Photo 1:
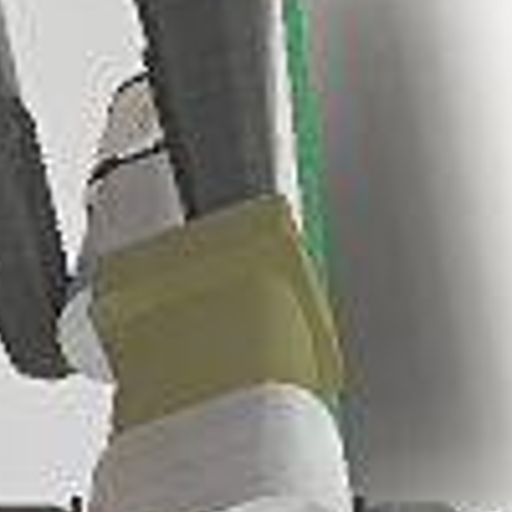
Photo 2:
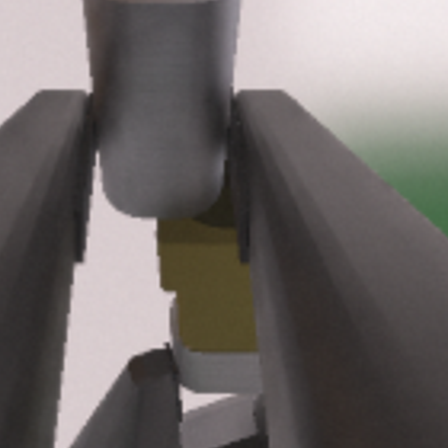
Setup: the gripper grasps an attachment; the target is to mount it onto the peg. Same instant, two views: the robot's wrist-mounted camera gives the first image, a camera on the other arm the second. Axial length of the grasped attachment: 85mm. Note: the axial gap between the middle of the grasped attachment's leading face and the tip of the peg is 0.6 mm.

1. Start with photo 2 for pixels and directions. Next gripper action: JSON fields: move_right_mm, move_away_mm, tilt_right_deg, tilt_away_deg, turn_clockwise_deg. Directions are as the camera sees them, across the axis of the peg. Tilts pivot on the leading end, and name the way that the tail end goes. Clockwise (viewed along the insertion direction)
{"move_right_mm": -10.3, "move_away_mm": -0.2, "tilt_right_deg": -2, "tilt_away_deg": 1, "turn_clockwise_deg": 1}
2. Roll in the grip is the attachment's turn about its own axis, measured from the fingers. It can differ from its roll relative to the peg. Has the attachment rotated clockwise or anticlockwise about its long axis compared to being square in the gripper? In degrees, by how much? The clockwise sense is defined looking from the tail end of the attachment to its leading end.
Anticlockwise, 20°
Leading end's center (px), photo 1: [216, 294]
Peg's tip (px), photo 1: [129, 327]
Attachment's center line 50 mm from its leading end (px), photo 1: [217, 442]
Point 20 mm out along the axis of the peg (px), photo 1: [118, 386]
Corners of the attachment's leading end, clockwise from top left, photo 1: [93, 256], [283, 186], [337, 333], [150, 400]
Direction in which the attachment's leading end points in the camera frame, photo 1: [0.02, -0.31, 0.95]
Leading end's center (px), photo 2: [240, 183]
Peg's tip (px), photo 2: [161, 177]
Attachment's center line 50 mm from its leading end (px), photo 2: [233, 302]
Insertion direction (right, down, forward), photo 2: [0.00, -0.42, -0.91]
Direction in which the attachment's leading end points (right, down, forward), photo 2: [-0.03, -0.44, -0.90]
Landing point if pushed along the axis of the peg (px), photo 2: [240, 181]
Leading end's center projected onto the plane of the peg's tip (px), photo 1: [216, 293]
